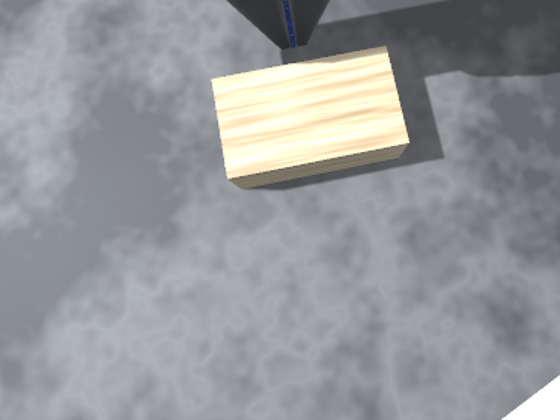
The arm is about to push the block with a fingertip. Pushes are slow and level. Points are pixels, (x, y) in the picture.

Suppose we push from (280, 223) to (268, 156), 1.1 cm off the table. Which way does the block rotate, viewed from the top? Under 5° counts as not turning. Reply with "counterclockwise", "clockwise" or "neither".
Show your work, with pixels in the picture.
In the picture, it goes mostly up.
The center of mass is at (310, 120). Projected to the push's height, it's at (311, 124).
The push's line passes left of the center of mass.
Pushing up, left of the center of mass, turns it clockwise.
Answer: clockwise
